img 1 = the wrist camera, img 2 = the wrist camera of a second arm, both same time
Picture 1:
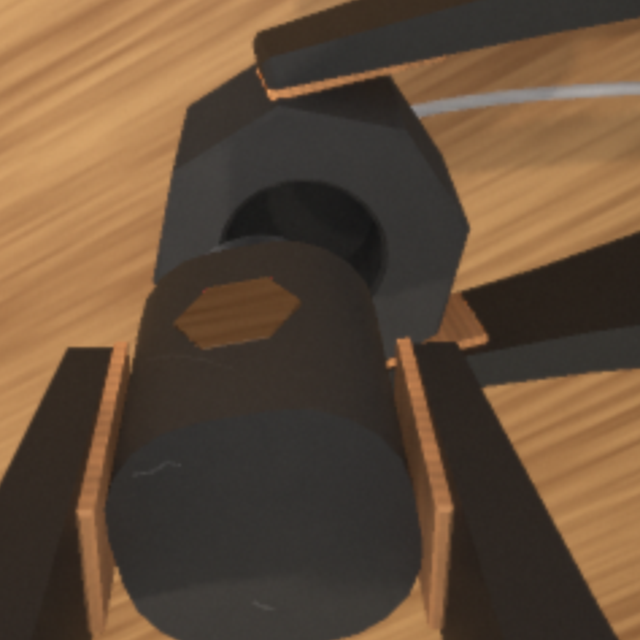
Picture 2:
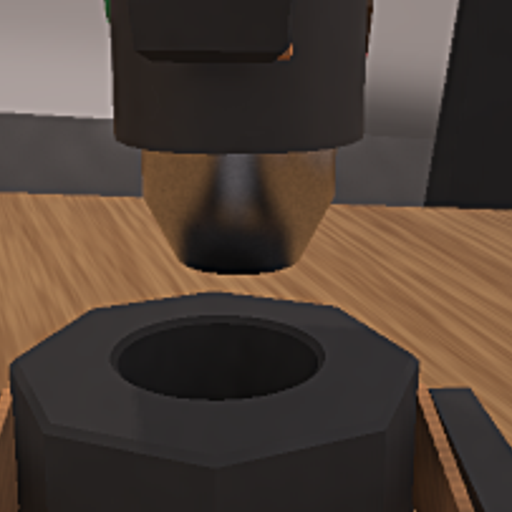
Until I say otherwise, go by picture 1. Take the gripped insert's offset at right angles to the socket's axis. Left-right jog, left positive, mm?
-7 mm

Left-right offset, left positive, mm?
7 mm

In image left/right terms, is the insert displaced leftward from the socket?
Yes

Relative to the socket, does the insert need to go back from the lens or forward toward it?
Back from the lens, 2 mm.

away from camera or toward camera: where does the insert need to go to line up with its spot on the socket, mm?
away from camera, 2 mm
